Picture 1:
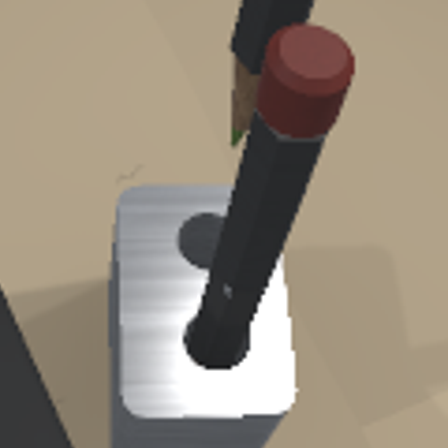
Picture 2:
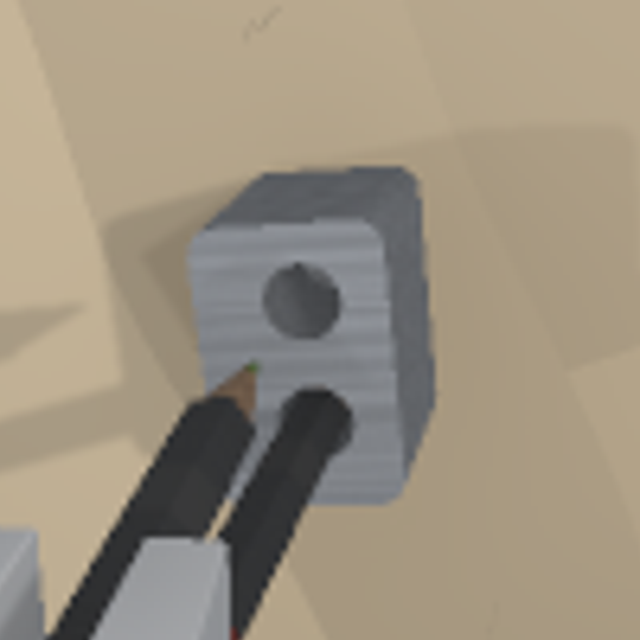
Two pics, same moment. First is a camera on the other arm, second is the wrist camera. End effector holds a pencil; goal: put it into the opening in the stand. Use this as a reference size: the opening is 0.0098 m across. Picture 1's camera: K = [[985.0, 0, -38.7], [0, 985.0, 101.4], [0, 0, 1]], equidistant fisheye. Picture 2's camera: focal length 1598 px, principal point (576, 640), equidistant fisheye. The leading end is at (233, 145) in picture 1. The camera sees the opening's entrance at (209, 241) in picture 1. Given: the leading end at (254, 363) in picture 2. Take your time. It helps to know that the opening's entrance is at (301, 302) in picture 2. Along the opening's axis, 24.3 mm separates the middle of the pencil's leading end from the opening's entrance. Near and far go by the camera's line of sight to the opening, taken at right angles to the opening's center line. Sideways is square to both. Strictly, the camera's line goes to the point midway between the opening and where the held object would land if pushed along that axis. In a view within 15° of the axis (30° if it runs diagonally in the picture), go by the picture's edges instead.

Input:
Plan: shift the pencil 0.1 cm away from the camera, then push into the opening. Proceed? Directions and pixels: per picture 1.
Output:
No. That move goes the wrong way. Swing the pencil's tail end 2.5° left, pivoting on its leading end. Shift the pencil 0.1 cm toward the camera. Then push it straight in.
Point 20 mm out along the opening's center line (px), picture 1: (228, 168)
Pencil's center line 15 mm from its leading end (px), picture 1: (256, 73)
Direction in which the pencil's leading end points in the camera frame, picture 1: [0.04, 0.59, 0.80]
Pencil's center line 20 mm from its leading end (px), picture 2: (214, 435)
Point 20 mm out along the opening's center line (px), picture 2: (263, 357)
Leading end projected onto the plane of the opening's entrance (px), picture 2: (302, 296)
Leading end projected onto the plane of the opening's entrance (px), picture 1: (209, 236)
